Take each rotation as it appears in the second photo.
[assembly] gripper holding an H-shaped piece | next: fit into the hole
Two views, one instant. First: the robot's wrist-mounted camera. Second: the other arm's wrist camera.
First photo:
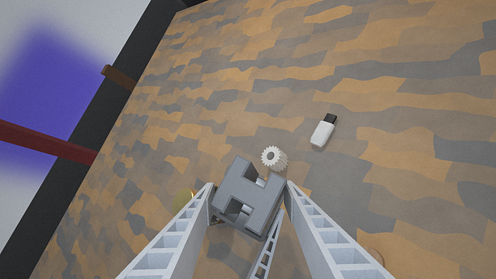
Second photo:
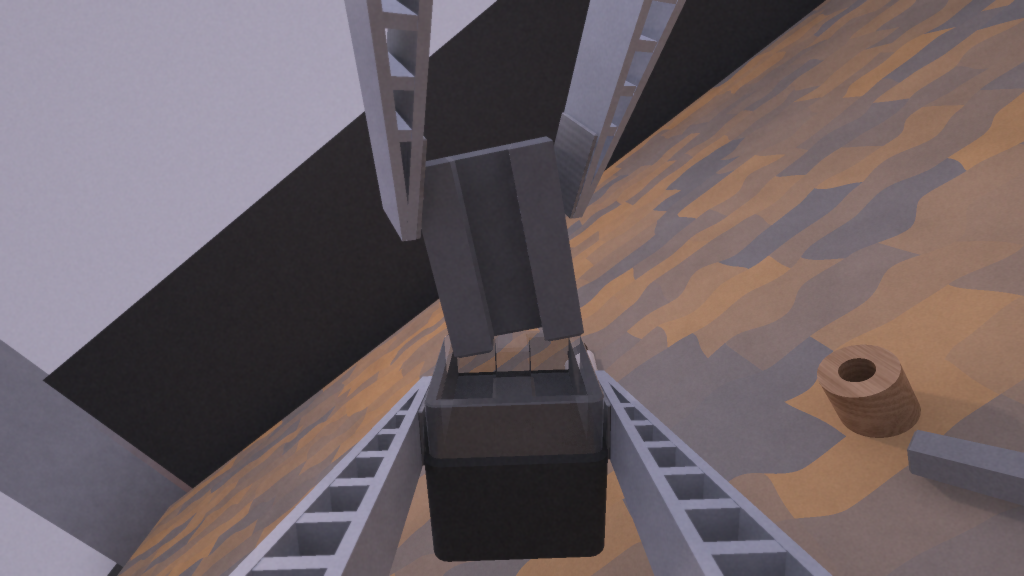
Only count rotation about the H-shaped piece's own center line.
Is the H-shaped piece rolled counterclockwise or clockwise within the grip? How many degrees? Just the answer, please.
clockwise, 30.0°
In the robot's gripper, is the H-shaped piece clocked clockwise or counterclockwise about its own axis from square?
clockwise
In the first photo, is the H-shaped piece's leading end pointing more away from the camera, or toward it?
away
